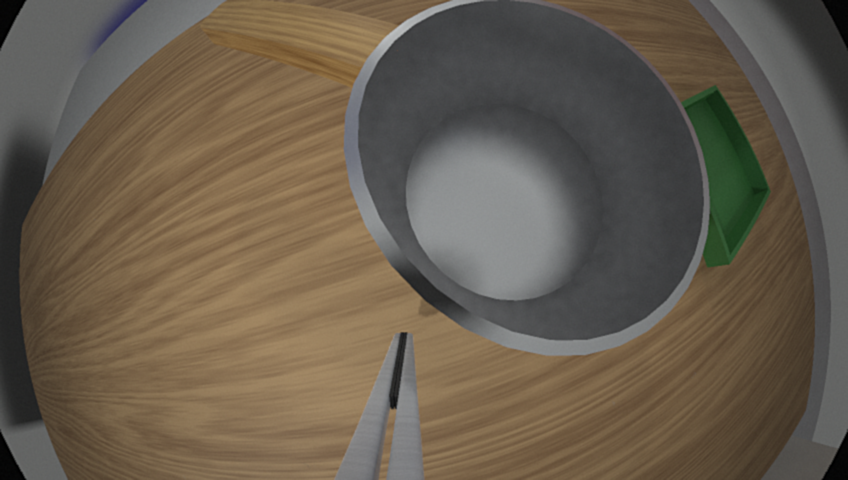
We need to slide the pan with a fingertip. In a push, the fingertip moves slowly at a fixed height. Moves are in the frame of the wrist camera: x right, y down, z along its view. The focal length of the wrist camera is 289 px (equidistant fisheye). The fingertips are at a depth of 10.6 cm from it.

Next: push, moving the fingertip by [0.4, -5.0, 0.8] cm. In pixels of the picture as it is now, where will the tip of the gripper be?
[415, 209]

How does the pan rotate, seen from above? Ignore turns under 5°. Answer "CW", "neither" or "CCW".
CW

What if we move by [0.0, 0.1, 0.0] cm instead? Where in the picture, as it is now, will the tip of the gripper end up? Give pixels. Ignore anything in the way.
[404, 340]

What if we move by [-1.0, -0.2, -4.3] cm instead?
[351, 383]
